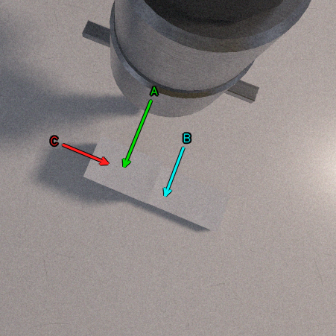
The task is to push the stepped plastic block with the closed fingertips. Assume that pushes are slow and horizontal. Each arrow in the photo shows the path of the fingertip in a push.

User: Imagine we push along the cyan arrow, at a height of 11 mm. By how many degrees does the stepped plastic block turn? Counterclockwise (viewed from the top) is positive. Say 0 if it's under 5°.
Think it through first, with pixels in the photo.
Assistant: The push goes from [183, 148] to [165, 195].
In the photo, it goes mostly down.
The center of mass is at [141, 178].
The push's line passes right of the center of mass.
Pushing down, right of the center of mass, turns it clockwise.
Answer: -30
